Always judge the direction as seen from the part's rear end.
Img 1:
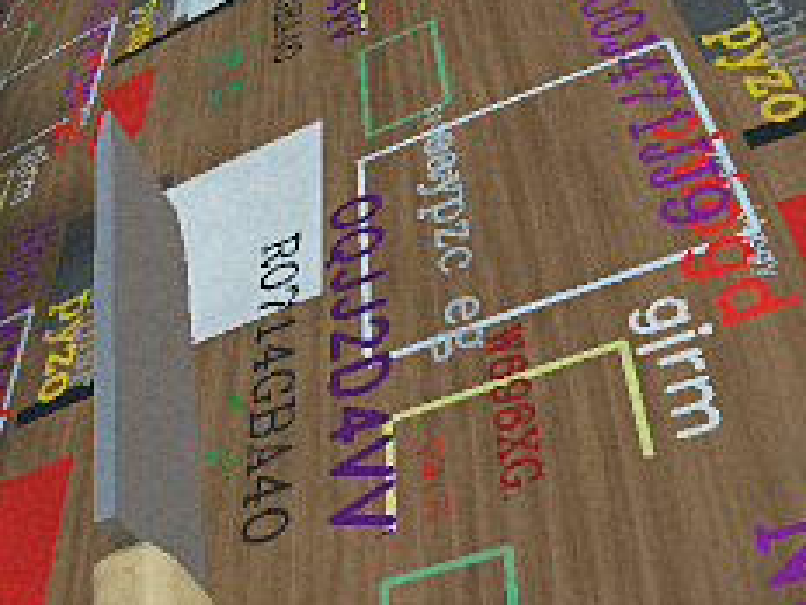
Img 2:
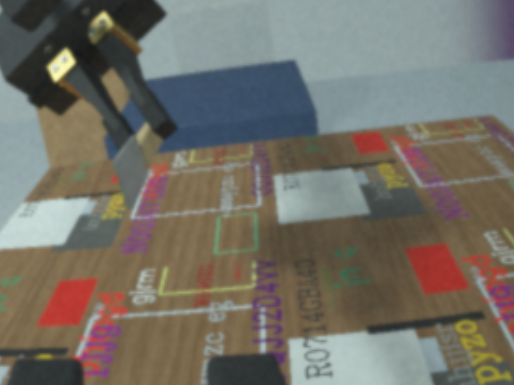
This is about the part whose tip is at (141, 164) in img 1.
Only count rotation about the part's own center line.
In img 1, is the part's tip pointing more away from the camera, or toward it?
Away
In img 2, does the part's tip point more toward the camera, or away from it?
Toward
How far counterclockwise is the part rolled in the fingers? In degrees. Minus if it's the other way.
26
